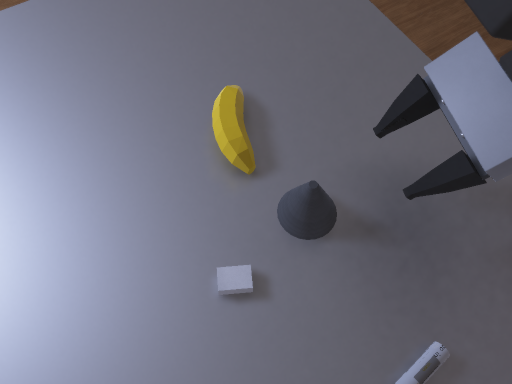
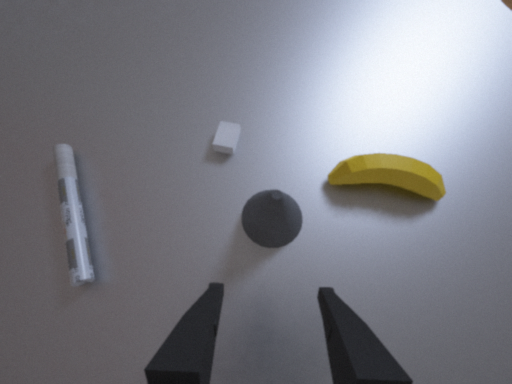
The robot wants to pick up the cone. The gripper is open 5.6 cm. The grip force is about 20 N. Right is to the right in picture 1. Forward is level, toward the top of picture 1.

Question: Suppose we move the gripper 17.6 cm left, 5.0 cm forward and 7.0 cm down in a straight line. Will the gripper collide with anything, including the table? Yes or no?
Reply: Yes
